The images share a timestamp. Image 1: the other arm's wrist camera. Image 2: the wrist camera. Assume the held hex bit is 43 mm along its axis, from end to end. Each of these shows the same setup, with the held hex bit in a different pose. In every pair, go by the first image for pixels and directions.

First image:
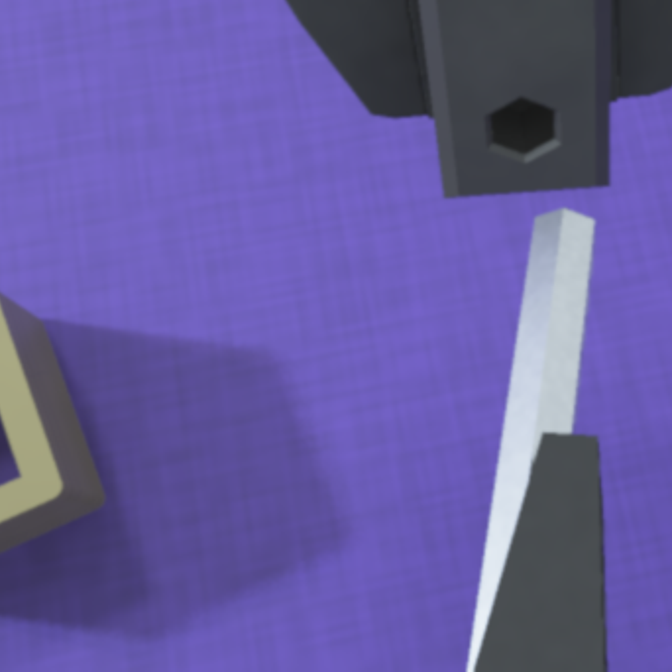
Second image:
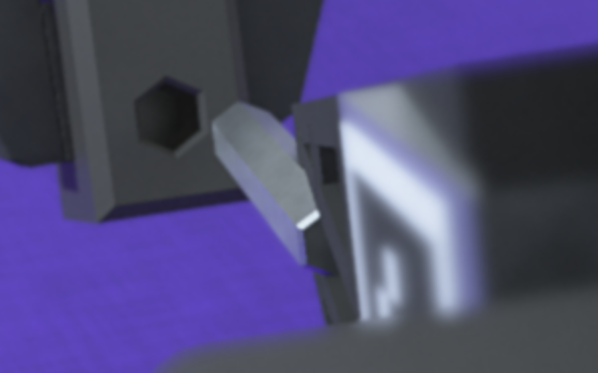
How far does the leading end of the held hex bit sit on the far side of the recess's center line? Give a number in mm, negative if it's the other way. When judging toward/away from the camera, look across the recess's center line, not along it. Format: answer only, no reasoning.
+2
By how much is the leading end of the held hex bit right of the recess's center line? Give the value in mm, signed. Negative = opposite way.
+3
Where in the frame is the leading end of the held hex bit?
[566, 225]
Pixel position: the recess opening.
[523, 130]

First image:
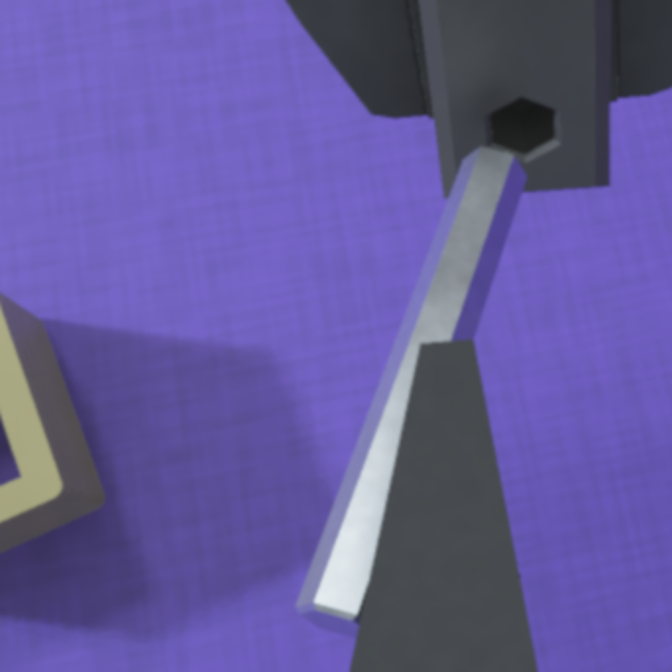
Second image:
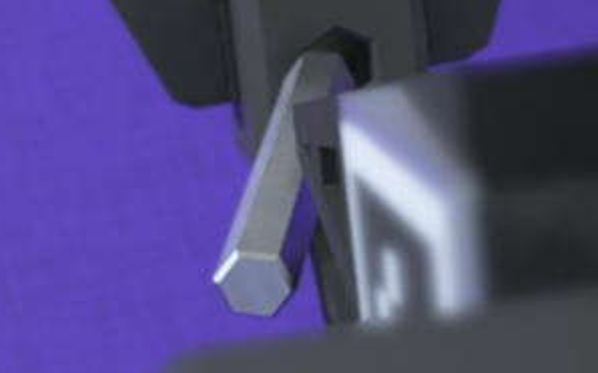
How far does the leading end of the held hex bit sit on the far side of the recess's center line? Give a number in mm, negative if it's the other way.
0
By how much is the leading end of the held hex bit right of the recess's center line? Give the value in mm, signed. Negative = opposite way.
-3
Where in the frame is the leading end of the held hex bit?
[496, 165]
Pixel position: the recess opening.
[523, 130]

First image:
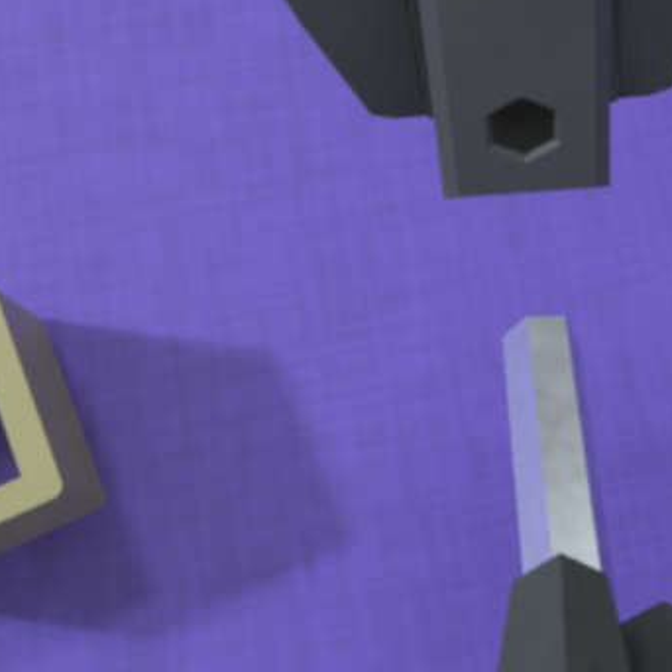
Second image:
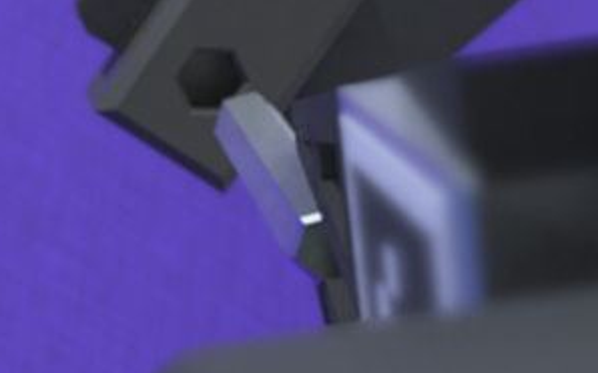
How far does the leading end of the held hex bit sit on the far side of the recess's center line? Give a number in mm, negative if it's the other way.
0
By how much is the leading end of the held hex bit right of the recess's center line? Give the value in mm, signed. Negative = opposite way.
0
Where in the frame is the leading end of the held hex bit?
[540, 334]
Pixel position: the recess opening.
[523, 130]

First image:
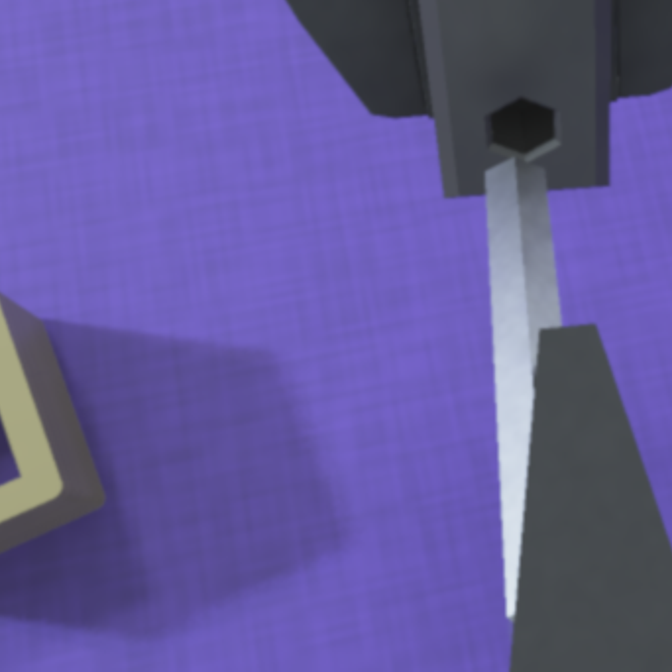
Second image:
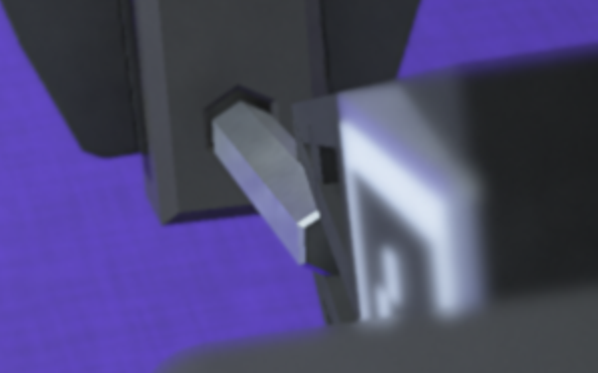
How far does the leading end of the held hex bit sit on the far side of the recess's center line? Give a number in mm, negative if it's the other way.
-1
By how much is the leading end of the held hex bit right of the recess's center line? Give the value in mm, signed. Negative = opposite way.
-1
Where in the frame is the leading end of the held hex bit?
[515, 180]
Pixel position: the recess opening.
[523, 130]

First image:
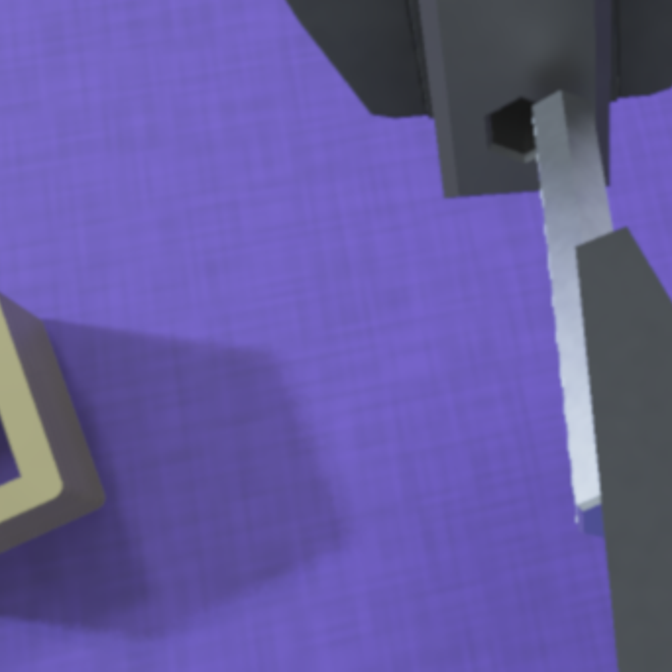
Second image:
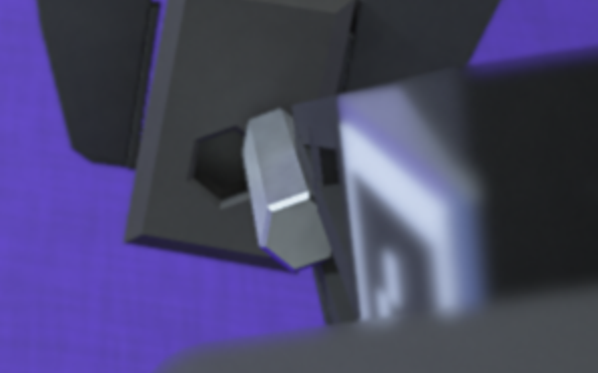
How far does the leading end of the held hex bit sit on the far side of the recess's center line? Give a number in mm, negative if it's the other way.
-4
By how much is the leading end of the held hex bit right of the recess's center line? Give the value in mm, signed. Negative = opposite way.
+4
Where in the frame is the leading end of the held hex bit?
[562, 114]
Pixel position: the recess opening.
[523, 130]
